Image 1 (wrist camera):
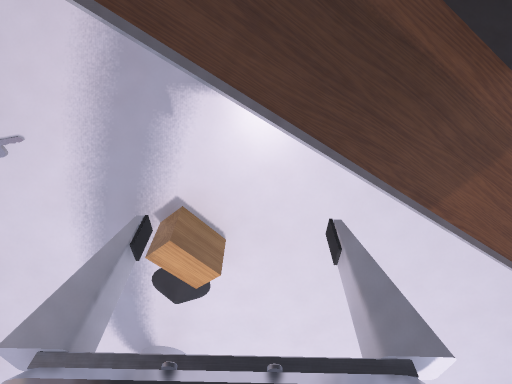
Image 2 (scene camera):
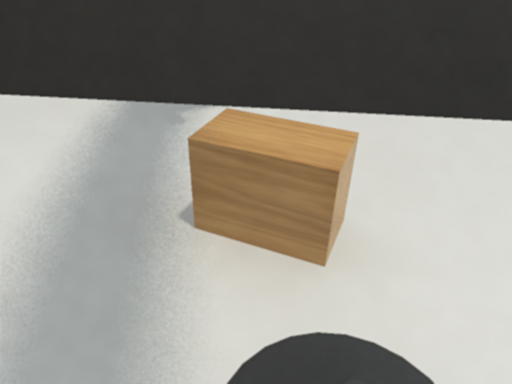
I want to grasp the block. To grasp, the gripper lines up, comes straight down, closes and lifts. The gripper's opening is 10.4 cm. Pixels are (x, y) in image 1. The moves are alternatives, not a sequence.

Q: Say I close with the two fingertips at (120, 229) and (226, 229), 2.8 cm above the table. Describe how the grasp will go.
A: It slips out as the fingers close.

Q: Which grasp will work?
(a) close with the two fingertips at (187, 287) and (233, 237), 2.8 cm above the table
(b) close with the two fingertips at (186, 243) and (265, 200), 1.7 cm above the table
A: (a)

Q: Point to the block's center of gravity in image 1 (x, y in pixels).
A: (189, 247)

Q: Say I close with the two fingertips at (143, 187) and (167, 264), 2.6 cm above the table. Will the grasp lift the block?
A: No

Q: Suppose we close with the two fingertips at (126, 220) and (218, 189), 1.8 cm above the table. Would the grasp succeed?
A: No

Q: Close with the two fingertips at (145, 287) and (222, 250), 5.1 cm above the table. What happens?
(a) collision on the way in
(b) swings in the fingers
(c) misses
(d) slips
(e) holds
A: c
